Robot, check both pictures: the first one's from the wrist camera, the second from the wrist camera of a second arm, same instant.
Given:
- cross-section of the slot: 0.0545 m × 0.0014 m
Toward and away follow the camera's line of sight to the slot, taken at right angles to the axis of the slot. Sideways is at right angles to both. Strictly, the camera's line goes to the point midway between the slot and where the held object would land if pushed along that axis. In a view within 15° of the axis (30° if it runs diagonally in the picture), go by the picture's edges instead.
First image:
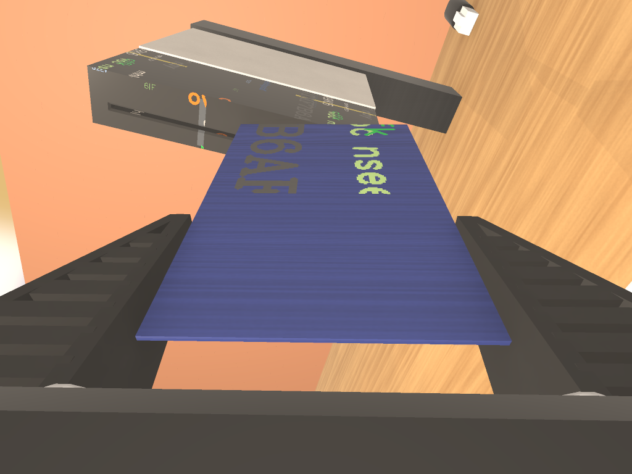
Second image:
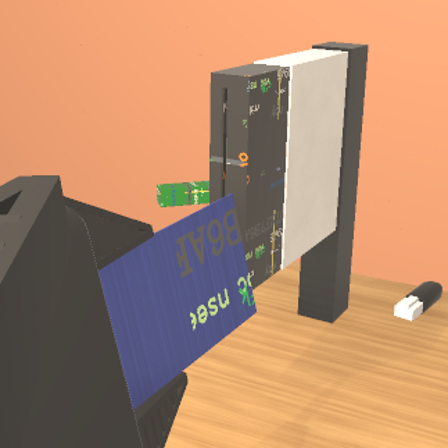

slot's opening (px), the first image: [193, 127]
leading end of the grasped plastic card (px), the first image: [323, 125]
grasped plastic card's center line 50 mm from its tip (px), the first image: [322, 207]
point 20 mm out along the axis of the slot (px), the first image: [171, 149]
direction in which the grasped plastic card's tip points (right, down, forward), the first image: [0.02, -0.60, 0.80]
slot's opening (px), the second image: [223, 154]
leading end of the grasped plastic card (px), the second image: [244, 253]
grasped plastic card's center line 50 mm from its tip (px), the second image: [176, 298]
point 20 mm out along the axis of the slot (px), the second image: [198, 164]
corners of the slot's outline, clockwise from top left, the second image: [223, 91], [226, 91], [224, 214], [221, 213]
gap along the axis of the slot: 0.8 mm
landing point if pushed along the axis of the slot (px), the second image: [245, 253]
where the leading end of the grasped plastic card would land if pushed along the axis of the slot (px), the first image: [323, 124]

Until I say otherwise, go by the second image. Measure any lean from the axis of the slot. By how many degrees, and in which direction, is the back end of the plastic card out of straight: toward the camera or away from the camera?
3°, away from the camera

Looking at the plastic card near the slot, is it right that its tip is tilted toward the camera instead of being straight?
Yes

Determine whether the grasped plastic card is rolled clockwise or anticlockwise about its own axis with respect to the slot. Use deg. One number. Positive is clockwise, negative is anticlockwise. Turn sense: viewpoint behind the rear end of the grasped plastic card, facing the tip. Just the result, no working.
-14

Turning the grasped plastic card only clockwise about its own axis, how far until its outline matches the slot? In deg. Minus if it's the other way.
14

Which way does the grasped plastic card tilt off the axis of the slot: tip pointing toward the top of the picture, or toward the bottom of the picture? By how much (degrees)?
0 degrees
